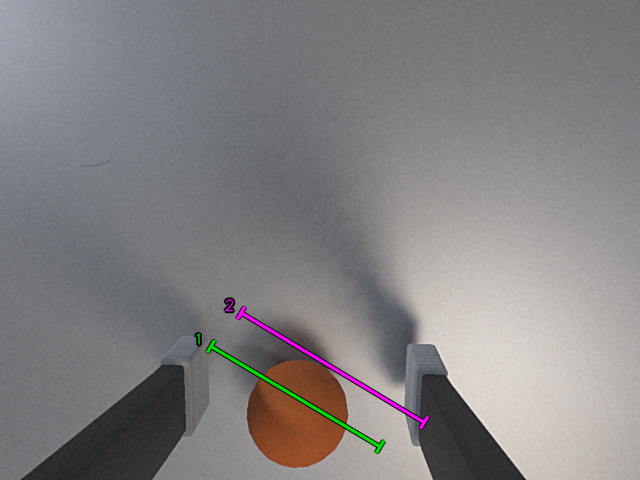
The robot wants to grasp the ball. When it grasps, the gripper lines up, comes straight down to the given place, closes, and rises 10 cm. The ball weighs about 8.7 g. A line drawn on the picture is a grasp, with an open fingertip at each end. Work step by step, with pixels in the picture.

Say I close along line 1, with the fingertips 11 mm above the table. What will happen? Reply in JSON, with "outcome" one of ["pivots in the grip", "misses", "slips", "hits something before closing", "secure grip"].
Open fingertips: (211, 346) and (380, 446)
Way in: clear.
The fingers overlap it by 19 mm from their tips.
Width at the pads: 29 mm
Once gripped, the pads press on it head-on.
Weight: about 8.7 g
Center of mass: (297, 411), 2 mm horizontally from the middle of where it's gripped
The pads can hold that.
Answer: {"outcome": "secure grip"}
